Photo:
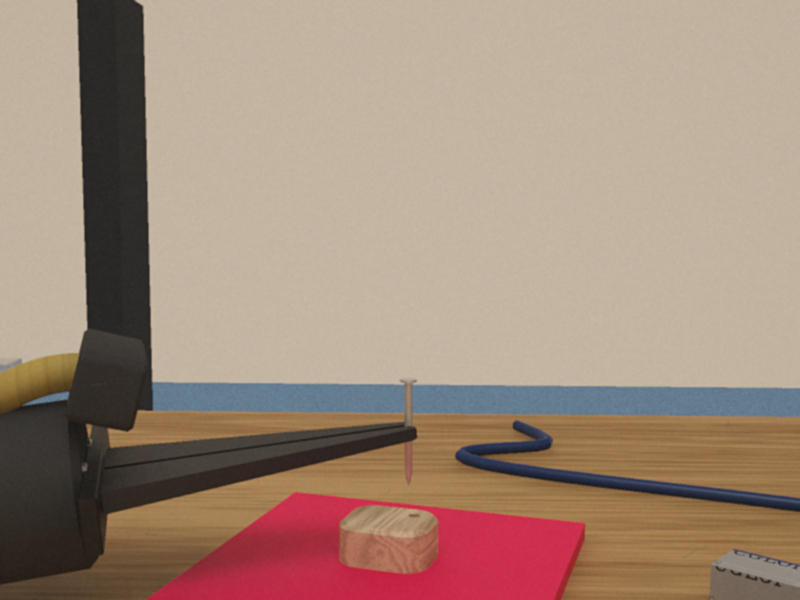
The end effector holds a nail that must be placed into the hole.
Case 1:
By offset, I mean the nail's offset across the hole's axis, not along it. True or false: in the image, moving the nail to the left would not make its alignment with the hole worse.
False
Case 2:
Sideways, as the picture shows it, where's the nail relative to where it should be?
Too far left
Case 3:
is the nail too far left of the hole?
yes
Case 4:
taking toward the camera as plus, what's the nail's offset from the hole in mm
-8 mm
